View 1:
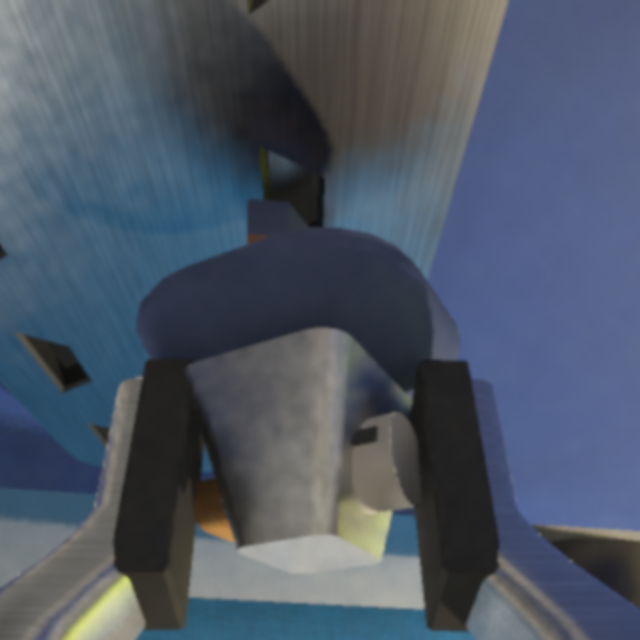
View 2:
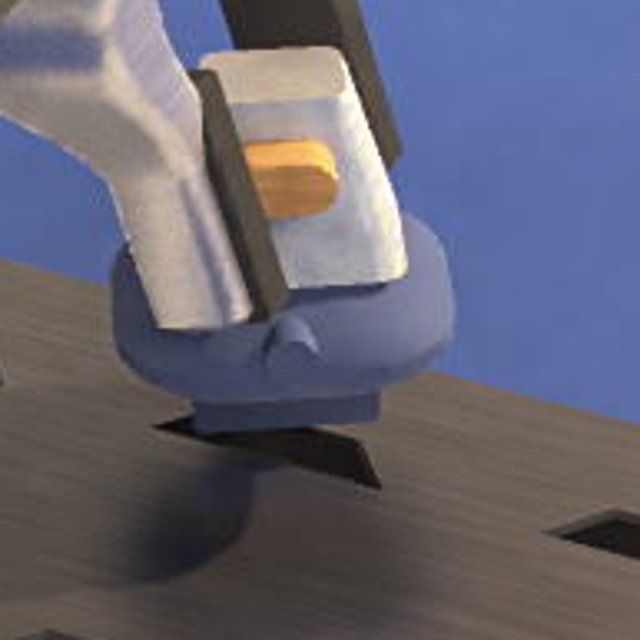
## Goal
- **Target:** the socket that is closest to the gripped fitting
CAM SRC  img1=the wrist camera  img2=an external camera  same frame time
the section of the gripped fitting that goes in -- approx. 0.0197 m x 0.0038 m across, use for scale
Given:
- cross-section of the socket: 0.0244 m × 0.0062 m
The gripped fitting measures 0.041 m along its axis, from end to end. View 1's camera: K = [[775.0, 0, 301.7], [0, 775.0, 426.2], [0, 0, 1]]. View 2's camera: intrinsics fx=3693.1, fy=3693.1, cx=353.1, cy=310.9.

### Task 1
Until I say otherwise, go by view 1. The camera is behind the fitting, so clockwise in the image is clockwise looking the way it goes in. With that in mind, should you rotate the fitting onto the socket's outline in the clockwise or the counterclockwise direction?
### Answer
Rotate it in the clockwise direction.
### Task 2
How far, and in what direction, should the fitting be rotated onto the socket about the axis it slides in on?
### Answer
27 degrees clockwise
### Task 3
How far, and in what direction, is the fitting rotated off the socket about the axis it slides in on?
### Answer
27 degrees counterclockwise
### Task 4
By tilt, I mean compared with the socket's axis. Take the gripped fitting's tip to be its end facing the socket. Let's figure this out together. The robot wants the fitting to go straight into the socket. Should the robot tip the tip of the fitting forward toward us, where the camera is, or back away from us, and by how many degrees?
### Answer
Forward toward us, 4 degrees.
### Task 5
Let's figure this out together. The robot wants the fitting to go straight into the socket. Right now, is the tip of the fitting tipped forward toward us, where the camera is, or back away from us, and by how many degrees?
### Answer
Back away from us, 4 degrees.
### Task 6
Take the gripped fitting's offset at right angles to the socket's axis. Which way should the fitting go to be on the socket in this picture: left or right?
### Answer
left
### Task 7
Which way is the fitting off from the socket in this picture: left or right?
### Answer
right
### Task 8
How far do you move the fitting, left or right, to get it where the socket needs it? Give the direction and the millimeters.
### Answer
1 mm left
